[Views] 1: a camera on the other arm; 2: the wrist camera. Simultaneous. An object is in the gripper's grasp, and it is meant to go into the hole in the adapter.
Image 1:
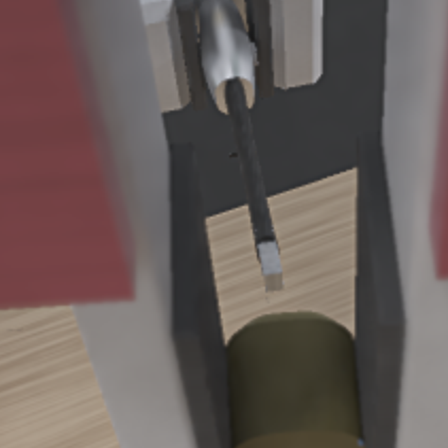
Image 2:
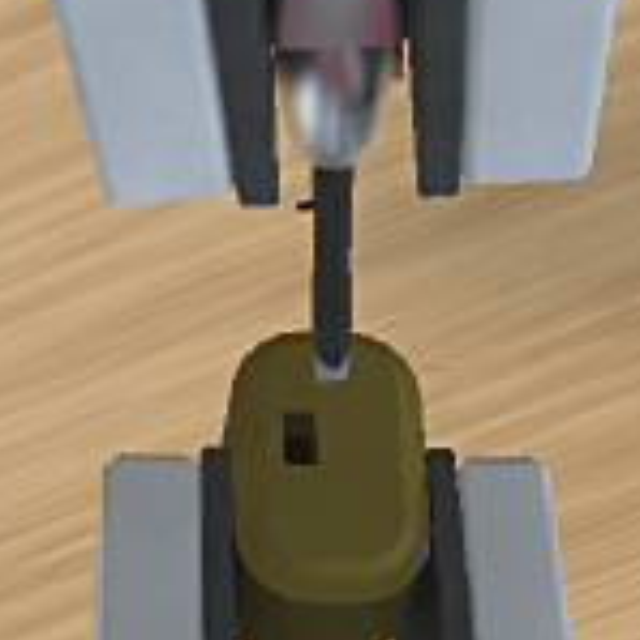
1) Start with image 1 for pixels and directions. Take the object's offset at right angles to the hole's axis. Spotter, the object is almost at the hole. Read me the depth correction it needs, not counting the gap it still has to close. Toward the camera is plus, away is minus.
+1 mm
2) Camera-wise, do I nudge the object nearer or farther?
nearer
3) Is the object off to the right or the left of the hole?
It's off to the right.
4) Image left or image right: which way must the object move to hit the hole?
Image left
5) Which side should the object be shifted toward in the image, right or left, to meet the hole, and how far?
Left, 1 mm
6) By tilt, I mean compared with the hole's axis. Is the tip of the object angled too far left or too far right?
Too far right
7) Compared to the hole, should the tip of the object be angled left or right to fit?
Left.
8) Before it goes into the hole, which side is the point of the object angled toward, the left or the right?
It's angled toward the right.
